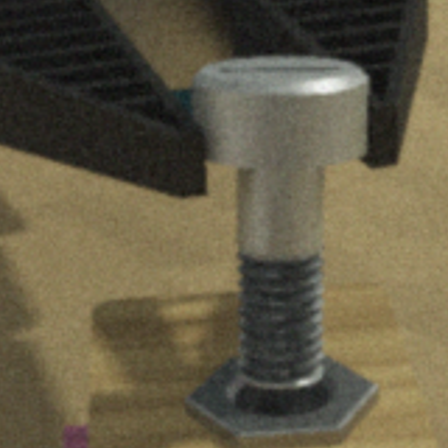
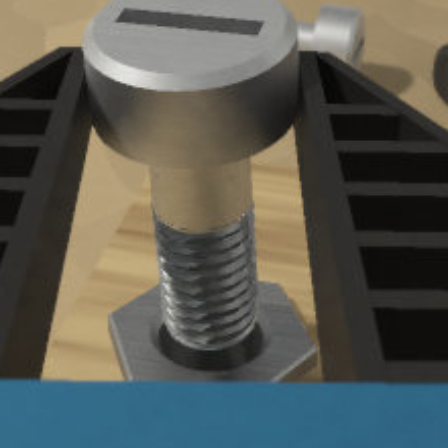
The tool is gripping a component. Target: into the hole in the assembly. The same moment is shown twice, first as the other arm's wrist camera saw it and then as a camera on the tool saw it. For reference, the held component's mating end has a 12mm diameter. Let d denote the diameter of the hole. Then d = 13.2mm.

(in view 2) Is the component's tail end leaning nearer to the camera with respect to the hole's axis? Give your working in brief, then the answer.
If it were straight, the component would be seen about 52° from end-on
It's seen about 45° from end-on
Its tail end leans 52 - 45 = 7° nearer to the camera, so its tip points further from the camera
Answer: yes
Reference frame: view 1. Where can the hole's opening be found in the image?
(281,390)
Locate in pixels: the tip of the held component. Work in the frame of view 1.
(280,376)
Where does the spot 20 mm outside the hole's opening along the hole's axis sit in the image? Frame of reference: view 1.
(276,257)
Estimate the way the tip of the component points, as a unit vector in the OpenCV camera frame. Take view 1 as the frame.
[0.01, 0.94, 0.34]
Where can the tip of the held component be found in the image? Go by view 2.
(211,316)
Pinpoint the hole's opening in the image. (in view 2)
(211,329)
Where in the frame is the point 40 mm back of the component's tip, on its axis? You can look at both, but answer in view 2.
(190,39)
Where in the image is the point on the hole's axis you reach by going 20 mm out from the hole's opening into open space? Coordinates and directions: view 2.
(214,191)
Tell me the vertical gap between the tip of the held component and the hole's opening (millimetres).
2.1 mm
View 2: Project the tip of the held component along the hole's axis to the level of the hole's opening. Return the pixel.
(211,330)
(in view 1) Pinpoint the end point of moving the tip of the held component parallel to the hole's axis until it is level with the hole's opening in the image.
(281,389)
